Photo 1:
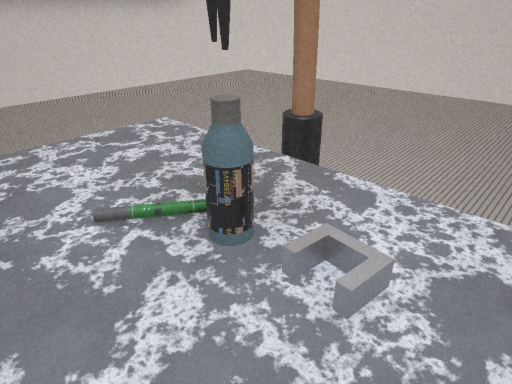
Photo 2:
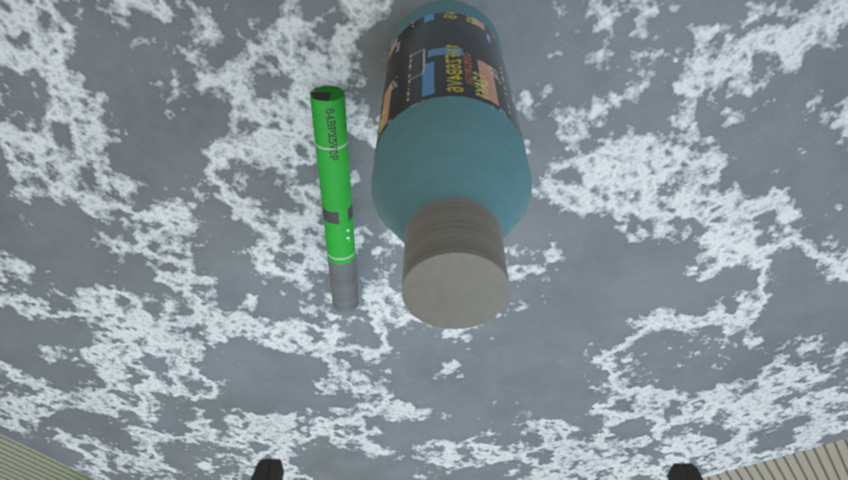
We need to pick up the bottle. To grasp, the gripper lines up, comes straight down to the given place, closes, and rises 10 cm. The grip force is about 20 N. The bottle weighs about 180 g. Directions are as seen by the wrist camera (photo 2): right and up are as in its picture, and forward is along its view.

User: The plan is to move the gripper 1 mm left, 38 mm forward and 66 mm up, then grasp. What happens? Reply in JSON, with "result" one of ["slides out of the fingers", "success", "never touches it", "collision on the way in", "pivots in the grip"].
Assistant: {"result": "never touches it"}

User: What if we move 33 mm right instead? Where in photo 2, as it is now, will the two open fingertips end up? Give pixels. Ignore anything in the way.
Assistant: (443, 463) and (829, 468)

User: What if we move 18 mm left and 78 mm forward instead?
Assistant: (285, 374) and (517, 377)

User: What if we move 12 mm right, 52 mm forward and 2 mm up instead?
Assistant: (368, 387) and (635, 390)
